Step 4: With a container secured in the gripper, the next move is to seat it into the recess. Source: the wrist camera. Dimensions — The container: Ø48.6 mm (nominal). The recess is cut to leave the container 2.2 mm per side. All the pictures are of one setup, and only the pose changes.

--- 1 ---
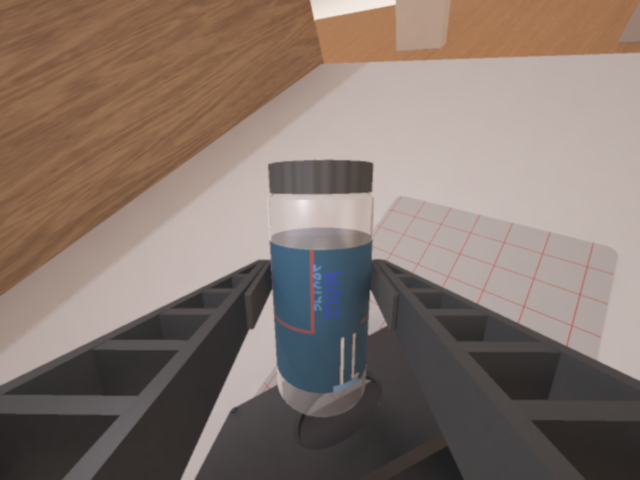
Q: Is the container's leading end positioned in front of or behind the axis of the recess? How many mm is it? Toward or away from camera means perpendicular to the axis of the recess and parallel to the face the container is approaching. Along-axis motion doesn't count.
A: 4.4 mm in front

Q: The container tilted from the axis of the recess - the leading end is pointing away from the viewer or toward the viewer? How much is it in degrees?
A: 22.9° away

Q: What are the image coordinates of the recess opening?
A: x=336, y=403

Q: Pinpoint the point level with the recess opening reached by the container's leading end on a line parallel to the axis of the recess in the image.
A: x=336, y=408

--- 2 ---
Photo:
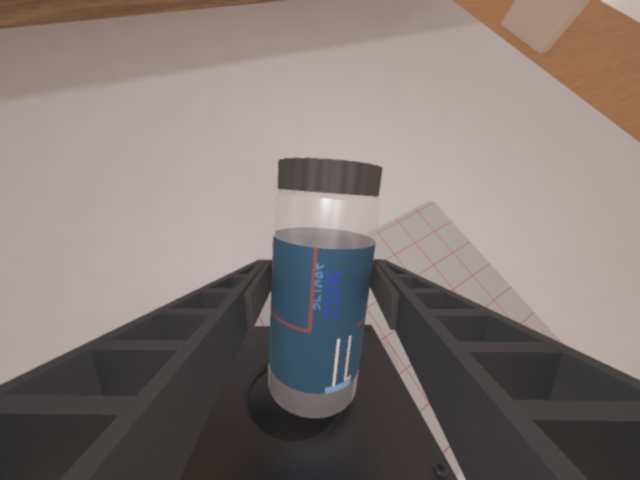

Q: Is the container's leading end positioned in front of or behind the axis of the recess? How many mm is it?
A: 0.0 mm

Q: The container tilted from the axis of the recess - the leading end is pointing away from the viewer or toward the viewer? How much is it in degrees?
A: 0.4° toward

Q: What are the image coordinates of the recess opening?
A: x=295, y=389

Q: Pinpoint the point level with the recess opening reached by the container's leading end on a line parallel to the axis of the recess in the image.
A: x=311, y=389

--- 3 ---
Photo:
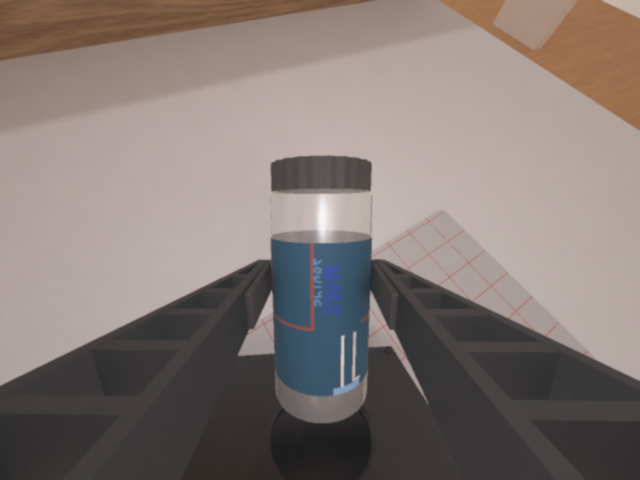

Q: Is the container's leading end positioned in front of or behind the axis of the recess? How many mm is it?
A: 7.7 mm behind

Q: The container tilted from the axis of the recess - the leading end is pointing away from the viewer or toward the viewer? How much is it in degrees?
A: 3.1° toward

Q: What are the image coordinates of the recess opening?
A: x=320, y=428

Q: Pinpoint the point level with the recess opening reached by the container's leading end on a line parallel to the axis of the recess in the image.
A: x=321, y=415

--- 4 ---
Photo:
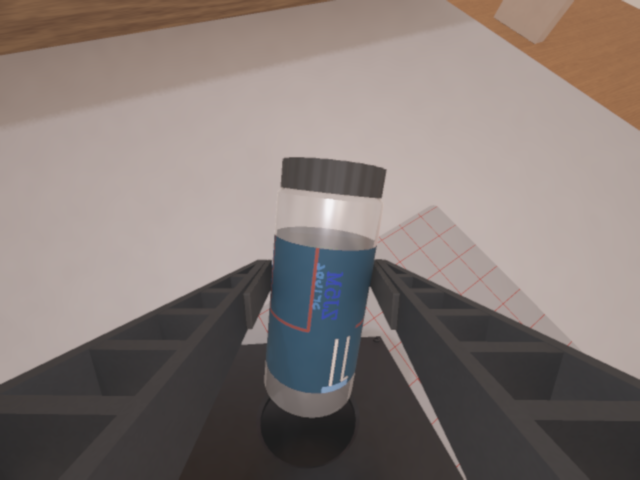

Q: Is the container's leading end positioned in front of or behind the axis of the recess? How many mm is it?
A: 4.1 mm behind

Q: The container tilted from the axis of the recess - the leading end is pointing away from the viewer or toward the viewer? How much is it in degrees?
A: 0.4° away

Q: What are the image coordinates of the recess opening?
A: x=308, y=410

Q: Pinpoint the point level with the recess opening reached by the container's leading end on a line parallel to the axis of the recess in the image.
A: x=308, y=404

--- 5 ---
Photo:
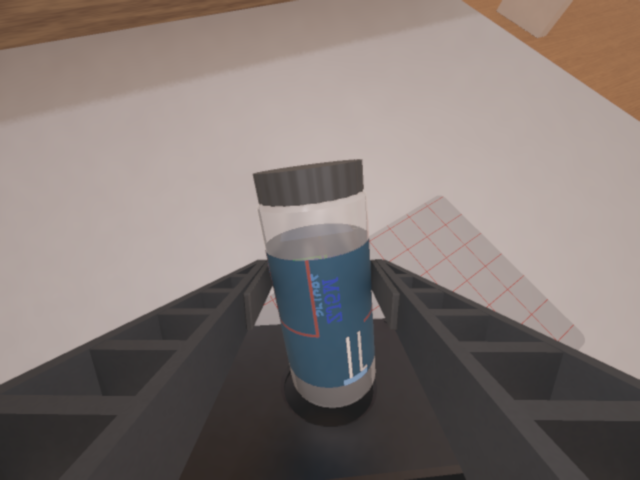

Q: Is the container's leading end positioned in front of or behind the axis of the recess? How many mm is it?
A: 0.3 mm behind

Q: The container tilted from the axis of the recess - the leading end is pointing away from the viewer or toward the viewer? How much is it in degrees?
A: 6.8° away

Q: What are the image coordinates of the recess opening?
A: x=328, y=380

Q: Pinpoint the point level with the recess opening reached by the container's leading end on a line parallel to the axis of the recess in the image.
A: x=333, y=380

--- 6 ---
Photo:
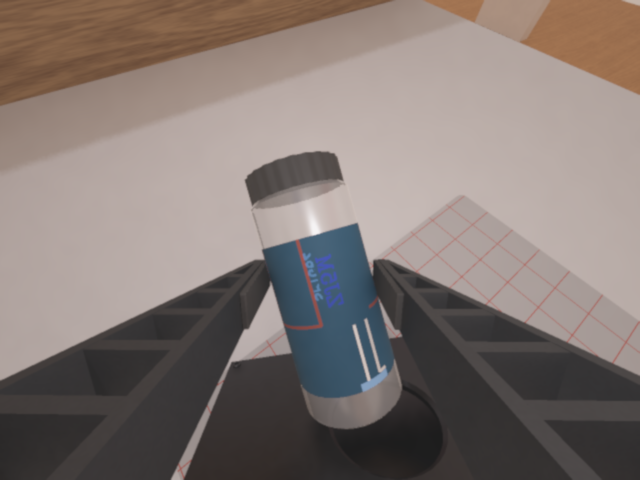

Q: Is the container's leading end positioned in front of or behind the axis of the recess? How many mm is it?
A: 1.2 mm behind

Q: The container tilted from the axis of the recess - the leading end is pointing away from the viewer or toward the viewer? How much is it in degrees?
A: 5.8° toward

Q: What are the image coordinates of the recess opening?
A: x=383, y=415

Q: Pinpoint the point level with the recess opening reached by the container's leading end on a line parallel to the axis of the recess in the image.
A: x=355, y=412

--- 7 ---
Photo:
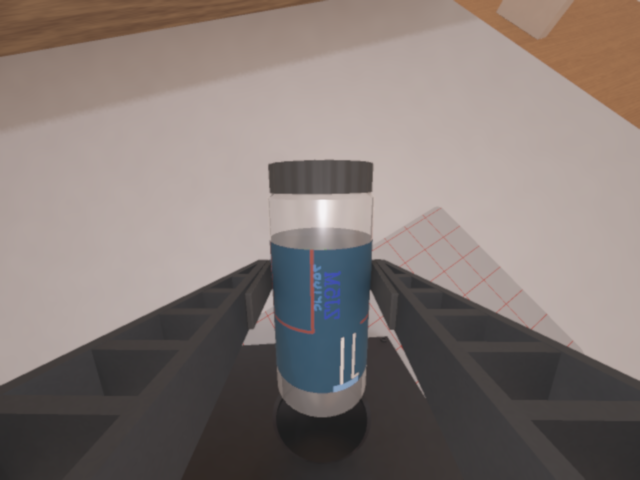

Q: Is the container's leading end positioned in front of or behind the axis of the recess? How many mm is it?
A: 0.0 mm

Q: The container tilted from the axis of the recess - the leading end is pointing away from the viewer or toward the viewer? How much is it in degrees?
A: 0.0°

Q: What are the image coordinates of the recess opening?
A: x=321, y=409

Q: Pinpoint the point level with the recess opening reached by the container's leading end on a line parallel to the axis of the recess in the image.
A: x=321, y=409

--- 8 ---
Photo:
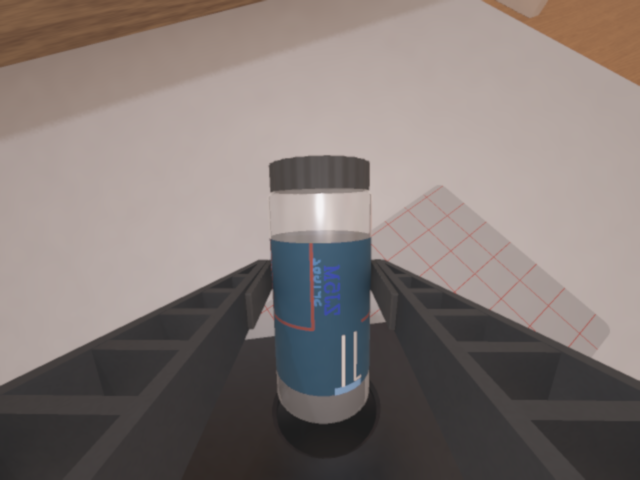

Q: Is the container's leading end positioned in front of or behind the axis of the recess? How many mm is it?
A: 3.1 mm behind

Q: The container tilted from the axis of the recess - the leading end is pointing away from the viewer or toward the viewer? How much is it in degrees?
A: 4.6° toward

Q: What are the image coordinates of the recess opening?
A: x=325, y=399

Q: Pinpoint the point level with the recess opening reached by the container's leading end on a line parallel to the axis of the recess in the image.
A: x=323, y=394
